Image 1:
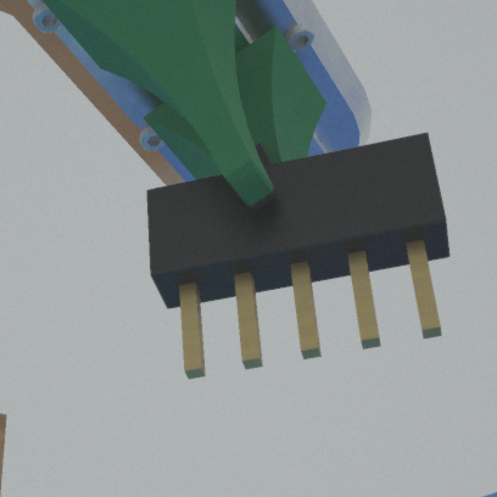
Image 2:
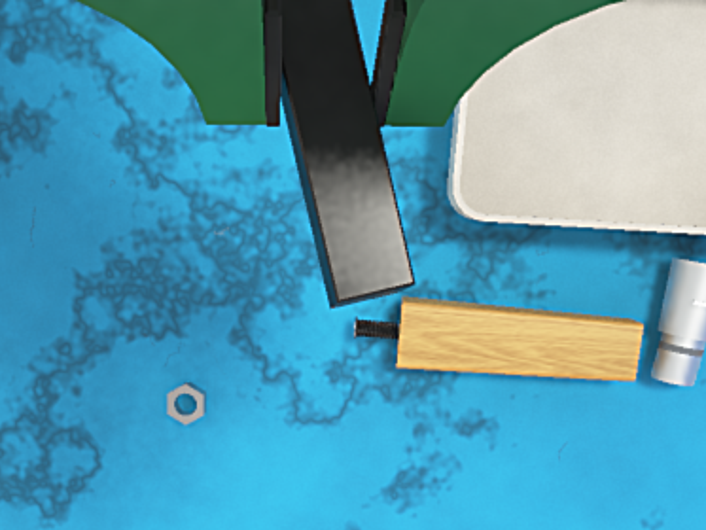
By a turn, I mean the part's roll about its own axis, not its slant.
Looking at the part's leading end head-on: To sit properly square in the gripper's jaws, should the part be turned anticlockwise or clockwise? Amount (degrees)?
14.1° anticlockwise
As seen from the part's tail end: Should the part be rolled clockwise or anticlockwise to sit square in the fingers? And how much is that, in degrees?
14.1° clockwise
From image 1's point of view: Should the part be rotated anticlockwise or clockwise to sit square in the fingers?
anticlockwise
